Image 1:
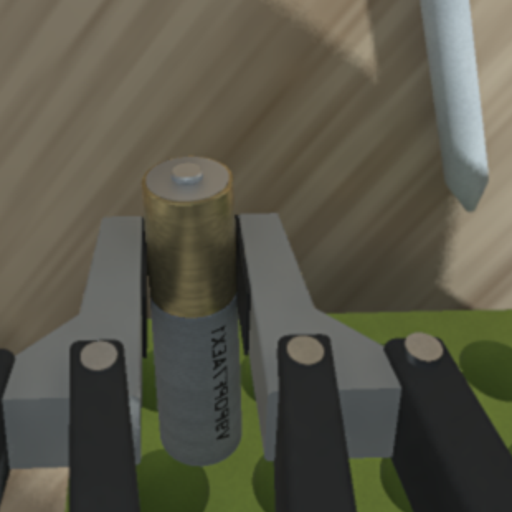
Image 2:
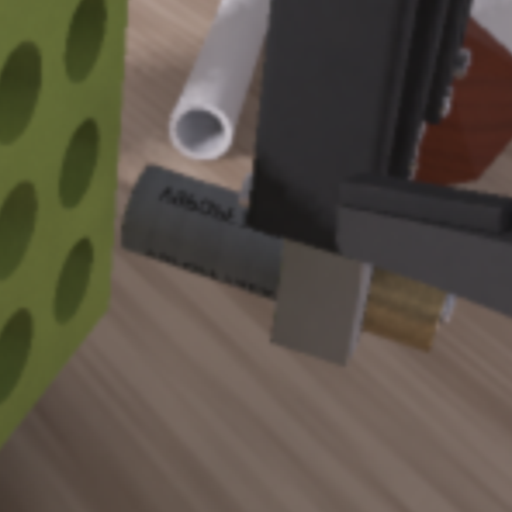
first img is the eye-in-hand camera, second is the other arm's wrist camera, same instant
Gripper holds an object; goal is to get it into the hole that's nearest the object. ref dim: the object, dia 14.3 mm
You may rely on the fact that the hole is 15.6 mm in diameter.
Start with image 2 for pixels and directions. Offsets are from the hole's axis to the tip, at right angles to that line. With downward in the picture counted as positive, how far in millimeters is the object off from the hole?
+4 mm
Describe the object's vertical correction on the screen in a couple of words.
Move it up
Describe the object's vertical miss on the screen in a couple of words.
Too far down
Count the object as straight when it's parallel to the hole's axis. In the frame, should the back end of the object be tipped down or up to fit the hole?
up
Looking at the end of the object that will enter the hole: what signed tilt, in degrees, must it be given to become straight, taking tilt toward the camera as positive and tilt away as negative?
-5°
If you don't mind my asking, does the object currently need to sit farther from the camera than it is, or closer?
farther
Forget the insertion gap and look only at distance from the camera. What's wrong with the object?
Too close to the camera.
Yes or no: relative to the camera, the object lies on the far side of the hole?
No
